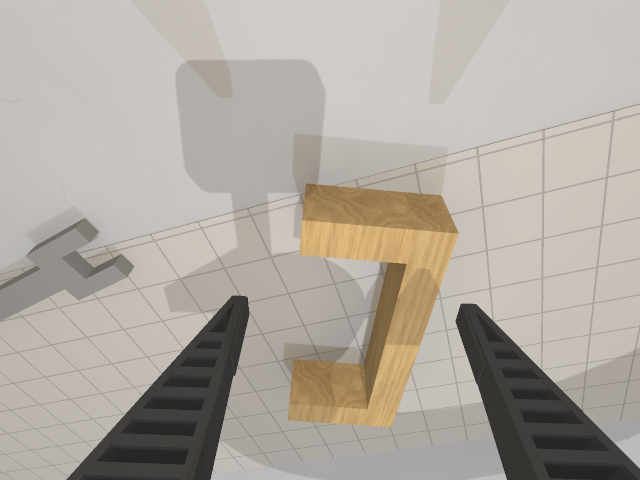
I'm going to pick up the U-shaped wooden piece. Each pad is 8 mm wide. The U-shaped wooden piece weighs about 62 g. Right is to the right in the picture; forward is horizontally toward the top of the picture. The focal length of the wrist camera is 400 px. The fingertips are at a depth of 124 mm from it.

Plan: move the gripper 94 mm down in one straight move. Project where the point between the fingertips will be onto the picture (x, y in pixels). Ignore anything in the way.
(345, 174)

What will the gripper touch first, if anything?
The U-shaped wooden piece

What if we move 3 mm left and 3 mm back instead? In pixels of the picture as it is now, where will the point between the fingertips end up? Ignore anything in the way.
(342, 315)

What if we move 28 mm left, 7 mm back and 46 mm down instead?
(281, 240)

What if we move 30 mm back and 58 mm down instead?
(344, 266)

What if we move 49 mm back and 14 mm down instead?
(345, 370)

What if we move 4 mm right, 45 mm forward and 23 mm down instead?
(371, 144)

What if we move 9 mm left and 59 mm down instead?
(325, 209)
